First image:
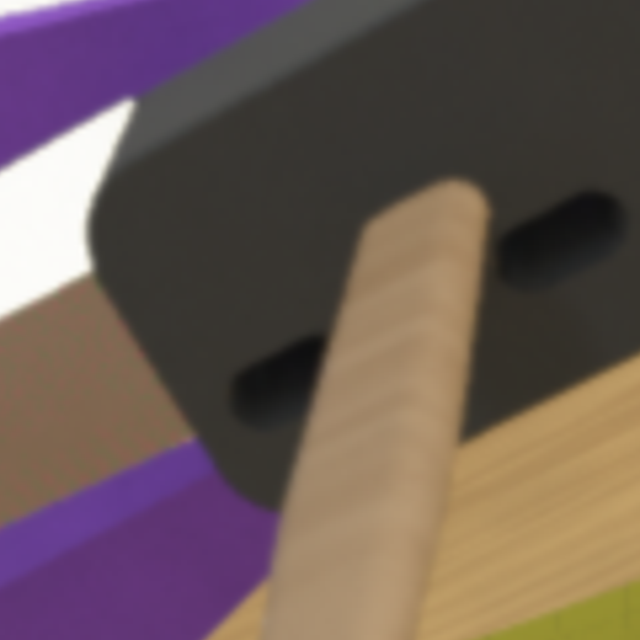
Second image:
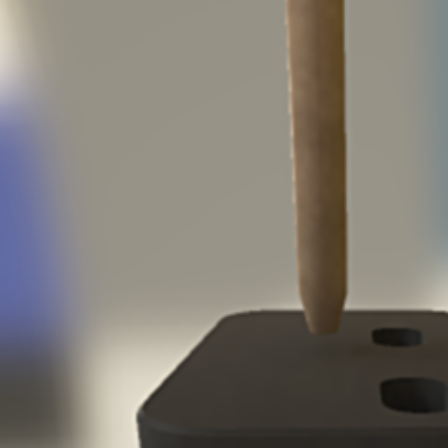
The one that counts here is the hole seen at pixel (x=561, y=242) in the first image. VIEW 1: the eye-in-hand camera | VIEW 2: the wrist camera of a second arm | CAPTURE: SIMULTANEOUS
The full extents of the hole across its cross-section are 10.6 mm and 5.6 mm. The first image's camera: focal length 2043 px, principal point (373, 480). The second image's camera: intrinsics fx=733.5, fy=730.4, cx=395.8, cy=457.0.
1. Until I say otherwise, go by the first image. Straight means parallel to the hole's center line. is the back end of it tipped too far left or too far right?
left
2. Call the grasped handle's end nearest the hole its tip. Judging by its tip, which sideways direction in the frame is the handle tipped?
Right
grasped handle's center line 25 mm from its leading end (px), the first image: (399, 345)
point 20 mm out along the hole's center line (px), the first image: (587, 333)
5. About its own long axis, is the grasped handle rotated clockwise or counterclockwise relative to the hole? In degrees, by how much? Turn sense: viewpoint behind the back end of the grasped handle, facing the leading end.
1° counterclockwise
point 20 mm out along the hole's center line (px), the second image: (400, 134)
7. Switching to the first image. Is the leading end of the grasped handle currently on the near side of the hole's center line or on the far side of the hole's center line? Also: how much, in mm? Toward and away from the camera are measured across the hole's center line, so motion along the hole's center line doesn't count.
5.2 mm to the near side
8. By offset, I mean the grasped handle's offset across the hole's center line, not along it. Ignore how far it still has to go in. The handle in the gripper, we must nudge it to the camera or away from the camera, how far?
Away from the camera, 5.2 mm.
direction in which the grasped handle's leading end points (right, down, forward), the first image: [0.09, -0.45, 0.89]
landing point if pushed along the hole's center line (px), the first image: (426, 200)
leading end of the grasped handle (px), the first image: (427, 210)
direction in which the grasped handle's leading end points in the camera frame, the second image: [-0.02, 0.89, 0.45]
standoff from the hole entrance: 2.5 mm
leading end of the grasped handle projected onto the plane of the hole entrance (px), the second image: (325, 350)
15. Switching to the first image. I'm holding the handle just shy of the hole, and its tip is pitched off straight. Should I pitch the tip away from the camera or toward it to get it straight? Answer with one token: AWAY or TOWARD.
AWAY
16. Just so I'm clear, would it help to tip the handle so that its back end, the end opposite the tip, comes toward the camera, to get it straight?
Yes
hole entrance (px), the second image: (397, 336)
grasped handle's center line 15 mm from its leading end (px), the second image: (320, 159)
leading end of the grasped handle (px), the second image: (324, 325)
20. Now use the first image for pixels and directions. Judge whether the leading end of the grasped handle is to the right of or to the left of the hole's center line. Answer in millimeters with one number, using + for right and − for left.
-9.1
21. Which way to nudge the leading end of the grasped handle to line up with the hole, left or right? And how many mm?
9.1 mm right
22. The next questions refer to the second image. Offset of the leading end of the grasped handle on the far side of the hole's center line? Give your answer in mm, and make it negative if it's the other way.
-7.3
